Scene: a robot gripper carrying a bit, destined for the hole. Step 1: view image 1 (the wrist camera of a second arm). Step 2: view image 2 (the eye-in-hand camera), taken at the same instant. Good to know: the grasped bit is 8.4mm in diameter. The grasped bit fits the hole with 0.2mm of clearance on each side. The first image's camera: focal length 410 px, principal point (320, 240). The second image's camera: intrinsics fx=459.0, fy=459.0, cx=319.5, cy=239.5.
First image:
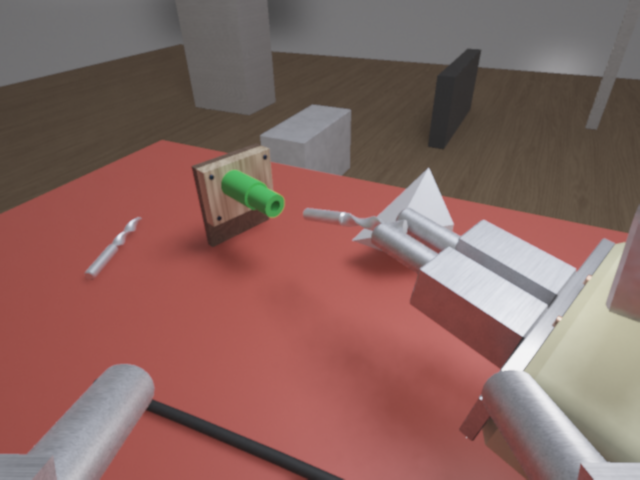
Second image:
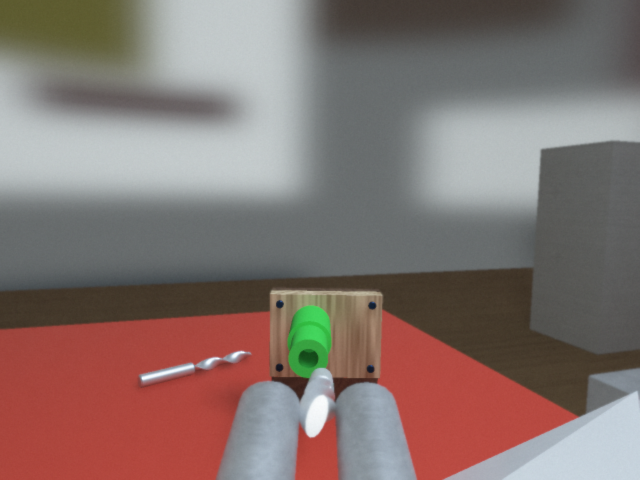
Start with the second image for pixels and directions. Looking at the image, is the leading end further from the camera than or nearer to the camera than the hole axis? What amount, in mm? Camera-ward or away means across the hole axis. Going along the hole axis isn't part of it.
Nearer, 2.1 mm
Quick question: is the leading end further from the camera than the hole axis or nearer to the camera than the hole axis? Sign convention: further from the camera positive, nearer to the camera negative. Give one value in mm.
-2.1
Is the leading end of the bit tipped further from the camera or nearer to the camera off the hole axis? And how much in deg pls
Further, 17°
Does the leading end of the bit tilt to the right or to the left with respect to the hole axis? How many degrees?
Right, 1°
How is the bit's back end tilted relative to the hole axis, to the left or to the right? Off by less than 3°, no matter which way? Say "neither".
neither
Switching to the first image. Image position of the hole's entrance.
(275, 206)
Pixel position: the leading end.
(306, 214)
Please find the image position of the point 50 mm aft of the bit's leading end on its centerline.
(360, 221)
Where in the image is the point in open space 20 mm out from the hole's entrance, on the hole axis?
(294, 216)
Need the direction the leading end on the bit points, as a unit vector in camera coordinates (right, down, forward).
[-0.65, -0.13, 0.75]
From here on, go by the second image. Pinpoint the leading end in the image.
(321, 379)
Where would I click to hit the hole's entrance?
(308, 358)
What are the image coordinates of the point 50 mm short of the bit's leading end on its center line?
(319, 396)
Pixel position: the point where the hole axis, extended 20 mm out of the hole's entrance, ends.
(306, 376)
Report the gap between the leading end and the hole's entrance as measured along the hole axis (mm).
26.9 mm
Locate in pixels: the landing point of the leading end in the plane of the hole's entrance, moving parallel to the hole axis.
(321, 354)
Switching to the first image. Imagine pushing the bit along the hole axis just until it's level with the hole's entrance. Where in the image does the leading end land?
(281, 200)
